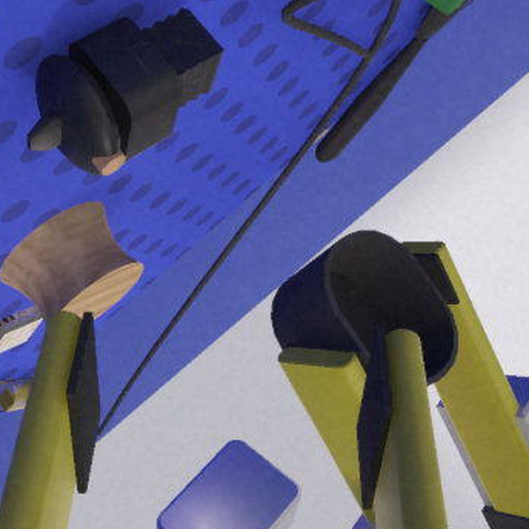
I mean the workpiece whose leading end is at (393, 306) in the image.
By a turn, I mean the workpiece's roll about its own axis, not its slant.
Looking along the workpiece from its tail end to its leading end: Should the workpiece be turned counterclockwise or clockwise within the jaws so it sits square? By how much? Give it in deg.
Clockwise, 12.7 degrees
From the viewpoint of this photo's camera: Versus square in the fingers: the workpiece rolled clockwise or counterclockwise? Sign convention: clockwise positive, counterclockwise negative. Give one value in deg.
12.7
